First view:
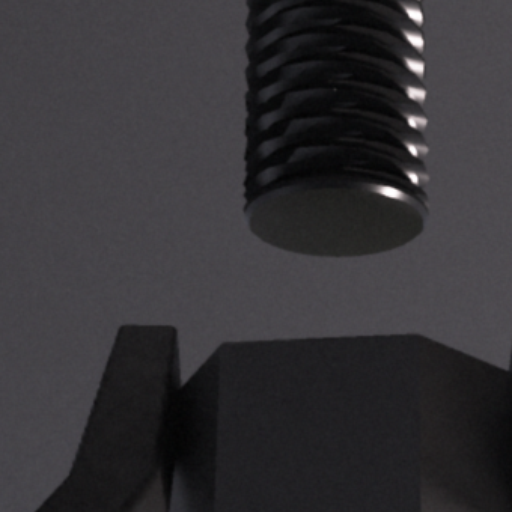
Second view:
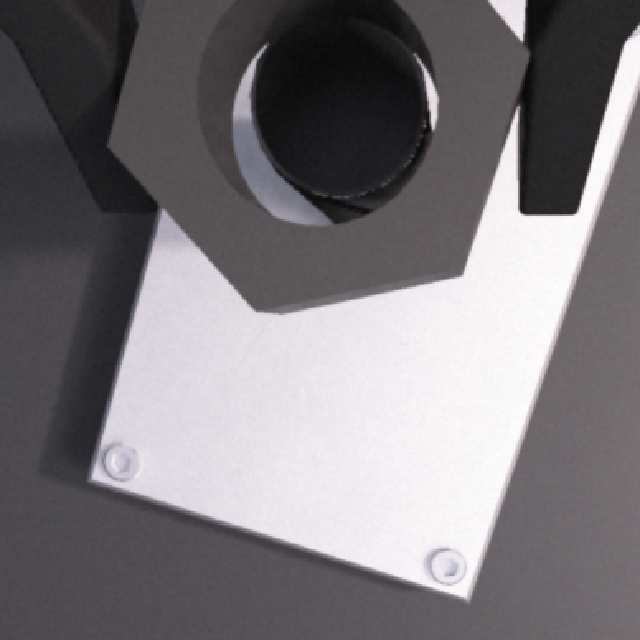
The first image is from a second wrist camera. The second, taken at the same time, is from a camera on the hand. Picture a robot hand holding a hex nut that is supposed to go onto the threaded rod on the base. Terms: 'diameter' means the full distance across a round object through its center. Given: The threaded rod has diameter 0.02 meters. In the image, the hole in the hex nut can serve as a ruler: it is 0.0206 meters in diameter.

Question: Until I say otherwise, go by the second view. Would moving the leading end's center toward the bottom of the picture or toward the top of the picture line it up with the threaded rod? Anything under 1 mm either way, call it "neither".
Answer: Up
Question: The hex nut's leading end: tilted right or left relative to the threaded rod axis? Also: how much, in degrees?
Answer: Right, 1 degree
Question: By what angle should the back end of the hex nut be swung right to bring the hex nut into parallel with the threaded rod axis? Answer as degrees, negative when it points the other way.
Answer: 1
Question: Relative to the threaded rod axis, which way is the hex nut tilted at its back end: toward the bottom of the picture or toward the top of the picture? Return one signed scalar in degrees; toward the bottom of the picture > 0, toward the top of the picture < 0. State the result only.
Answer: 0
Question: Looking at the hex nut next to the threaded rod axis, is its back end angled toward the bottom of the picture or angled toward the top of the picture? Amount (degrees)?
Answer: 0 degrees
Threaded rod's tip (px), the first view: (336, 225)
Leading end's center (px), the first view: (347, 383)
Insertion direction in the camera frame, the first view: [-0.03, -0.96, 0.30]
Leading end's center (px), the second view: (337, 130)
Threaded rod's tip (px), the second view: (338, 103)
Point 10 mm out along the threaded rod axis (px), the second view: (329, 86)
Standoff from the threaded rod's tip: 15.8 mm
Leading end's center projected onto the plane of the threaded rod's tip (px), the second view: (350, 152)
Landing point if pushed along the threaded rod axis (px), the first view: (347, 243)
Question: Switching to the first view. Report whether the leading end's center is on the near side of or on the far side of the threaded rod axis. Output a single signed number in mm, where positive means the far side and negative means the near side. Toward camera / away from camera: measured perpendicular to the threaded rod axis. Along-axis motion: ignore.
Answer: 5.0
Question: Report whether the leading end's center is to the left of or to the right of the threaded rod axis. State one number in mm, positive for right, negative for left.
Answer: 1.1
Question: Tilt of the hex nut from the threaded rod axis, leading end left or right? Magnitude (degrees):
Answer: Right, 1 degree
